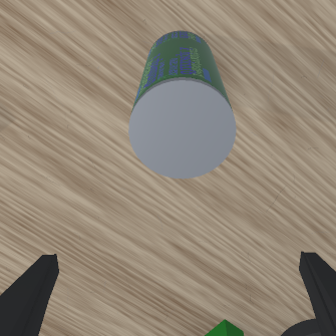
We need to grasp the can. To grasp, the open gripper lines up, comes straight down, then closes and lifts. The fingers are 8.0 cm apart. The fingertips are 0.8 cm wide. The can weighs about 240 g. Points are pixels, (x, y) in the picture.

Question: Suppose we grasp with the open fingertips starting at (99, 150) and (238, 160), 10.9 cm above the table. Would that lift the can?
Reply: No
